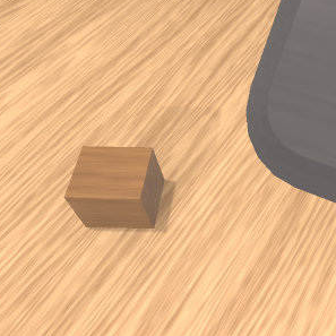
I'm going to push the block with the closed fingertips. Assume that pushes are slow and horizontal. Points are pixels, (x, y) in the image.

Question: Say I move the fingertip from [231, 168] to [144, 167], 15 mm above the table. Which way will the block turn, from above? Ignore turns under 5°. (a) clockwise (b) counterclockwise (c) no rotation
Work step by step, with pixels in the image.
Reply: In the image, it goes mostly left.
The center of mass is at [118, 187].
The push's line passes above the center of mass.
Pushing left, above the center of mass, turns it counterclockwise.
Answer: b
